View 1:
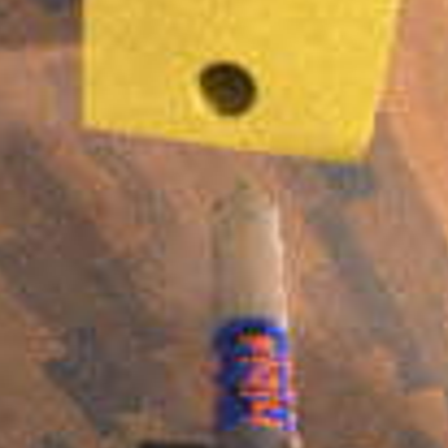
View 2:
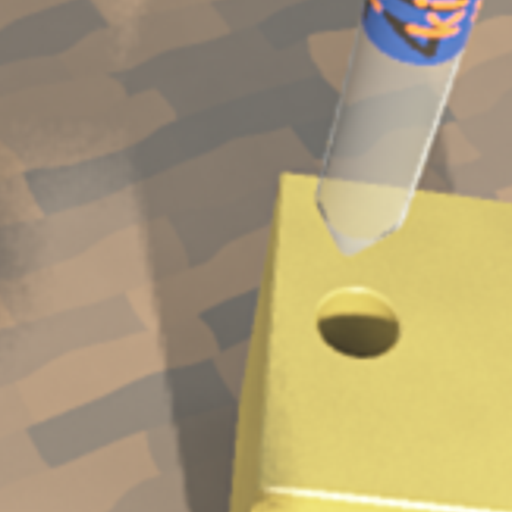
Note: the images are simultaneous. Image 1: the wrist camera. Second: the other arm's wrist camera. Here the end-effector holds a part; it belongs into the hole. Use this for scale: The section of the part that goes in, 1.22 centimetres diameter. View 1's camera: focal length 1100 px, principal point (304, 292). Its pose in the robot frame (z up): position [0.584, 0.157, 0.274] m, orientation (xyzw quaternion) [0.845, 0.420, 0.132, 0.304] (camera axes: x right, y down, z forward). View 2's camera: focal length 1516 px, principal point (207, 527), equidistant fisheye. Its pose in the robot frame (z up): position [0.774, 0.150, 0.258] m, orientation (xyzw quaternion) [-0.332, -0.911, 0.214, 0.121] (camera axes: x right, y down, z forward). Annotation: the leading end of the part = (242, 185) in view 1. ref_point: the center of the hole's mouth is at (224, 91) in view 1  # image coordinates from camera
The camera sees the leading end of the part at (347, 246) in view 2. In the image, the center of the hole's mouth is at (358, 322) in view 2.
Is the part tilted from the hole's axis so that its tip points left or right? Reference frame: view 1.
left
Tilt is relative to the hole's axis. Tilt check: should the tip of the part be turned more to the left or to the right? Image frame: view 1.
right
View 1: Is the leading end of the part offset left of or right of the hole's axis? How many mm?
7 mm right
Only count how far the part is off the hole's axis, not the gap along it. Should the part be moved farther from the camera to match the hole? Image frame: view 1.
No
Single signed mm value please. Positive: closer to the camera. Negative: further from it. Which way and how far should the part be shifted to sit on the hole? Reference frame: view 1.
5
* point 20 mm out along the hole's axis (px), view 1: (215, 140)
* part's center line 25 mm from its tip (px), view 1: (246, 263)
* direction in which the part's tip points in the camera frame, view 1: [-0.07, -0.62, 0.78]
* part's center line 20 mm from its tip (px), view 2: (373, 161)
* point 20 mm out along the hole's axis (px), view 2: (380, 241)
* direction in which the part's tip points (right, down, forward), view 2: [-0.08, 0.38, 0.92]
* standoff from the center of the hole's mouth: 26 mm
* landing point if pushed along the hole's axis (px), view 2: (321, 351)
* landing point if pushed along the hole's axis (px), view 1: (252, 118)
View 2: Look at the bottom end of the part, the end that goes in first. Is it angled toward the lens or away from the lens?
away
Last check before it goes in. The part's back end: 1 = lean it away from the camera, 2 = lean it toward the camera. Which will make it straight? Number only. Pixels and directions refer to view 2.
1
